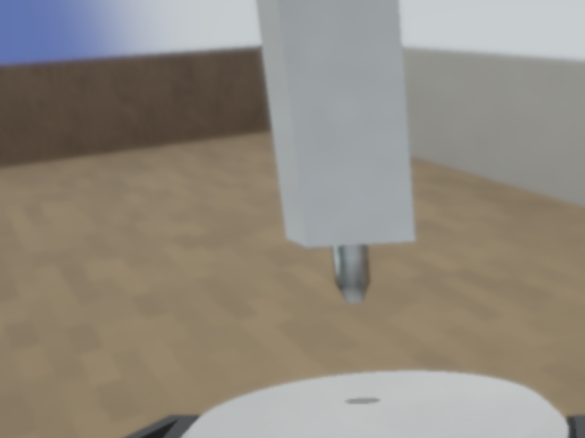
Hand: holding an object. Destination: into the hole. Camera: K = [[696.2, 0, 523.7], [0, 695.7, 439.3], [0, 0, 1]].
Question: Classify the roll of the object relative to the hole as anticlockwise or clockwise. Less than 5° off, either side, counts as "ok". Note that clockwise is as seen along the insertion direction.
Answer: Anticlockwise
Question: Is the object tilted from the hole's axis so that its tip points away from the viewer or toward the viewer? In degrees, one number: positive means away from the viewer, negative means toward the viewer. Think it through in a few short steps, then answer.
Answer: Tip at [355, 302]
20 mm back along its center line: [333, 85]
If it were straight, that would be at [335, 87]
The difference has a component of 1.5 px toward the viewer
At about 1.66 px/mm, that's 1.5 / 1.66 = 0.9 mm
Its rear end leans asin(0.9 / 20) = 3° that way, so its tip points away from the viewer
So: 3
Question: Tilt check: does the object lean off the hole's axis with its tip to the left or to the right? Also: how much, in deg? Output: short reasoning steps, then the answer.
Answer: Tip at [355, 302]
20 mm back along its center line: [333, 85]
If it were straight, that would be at [335, 87]
The difference has a component of 1.7 px to the left
At about 11.07 px/mm, that's 1.7 / 11.07 = 0.2 mm
Its rear end leans asin(0.2 / 20) = 1° that way, so its tip points to the right
So: Right, 1°
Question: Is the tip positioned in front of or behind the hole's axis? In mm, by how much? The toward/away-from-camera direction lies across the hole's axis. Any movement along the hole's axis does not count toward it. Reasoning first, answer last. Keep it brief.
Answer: Tip at [355, 302], hole at [362, 400]
Gap along the axis ≈ 10.9 mm
Pushed straight in, it lands at [364, 403]
Its miss has a component of 2.5 px toward the viewer
Scale that way ≈ 2.43 px/mm
Offset = 2.5 / 2.43 = 1.0 mm
So: In front, 1.0 mm
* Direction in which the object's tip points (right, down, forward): [0.01, 0.93, 0.37]
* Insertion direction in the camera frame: [0.01, 0.95, 0.33]
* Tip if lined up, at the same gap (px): [353, 300]
